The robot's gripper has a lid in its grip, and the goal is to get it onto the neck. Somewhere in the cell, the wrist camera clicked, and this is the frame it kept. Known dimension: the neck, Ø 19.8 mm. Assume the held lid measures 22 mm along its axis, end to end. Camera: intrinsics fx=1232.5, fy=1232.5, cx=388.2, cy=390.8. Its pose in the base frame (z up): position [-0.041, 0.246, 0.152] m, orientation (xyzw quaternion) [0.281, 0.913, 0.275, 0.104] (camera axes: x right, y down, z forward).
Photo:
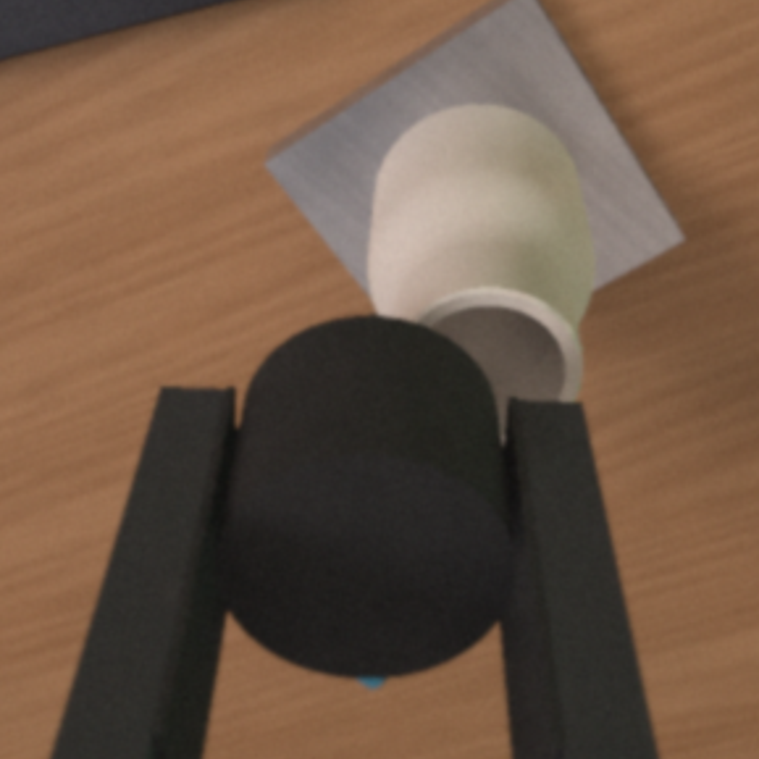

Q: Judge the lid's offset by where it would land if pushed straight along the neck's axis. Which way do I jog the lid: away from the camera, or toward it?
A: toward
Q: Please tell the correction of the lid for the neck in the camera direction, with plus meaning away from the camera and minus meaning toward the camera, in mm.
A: -0.9 mm
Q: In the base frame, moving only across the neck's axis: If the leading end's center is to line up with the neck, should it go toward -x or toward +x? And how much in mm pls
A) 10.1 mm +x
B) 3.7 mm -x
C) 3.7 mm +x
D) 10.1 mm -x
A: D
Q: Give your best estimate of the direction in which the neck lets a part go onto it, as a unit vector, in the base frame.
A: [0.00, 0.00, -1.00]
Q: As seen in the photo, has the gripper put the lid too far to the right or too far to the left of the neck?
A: It has put it too far to the left.
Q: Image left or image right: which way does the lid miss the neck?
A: Image left
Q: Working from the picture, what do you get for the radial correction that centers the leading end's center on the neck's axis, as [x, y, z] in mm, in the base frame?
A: [-10.1, 5.8, 0.0]
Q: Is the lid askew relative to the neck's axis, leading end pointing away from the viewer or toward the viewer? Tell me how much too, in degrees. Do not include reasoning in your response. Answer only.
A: 0°
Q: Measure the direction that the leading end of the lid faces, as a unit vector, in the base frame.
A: [0.03, -0.02, -1.00]
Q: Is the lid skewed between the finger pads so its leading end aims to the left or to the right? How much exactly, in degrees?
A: 0°
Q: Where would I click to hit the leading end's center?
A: [370, 423]
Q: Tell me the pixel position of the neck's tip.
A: [486, 374]
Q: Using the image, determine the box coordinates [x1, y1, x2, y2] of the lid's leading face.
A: [242, 313, 497, 522]
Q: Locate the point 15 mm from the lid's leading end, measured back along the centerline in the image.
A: [367, 523]
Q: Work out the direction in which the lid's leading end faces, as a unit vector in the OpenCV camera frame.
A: [0.00, -0.56, 0.83]
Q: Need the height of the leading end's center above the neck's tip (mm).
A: 7.8 mm
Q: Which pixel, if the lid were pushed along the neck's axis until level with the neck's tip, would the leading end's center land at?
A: [373, 379]
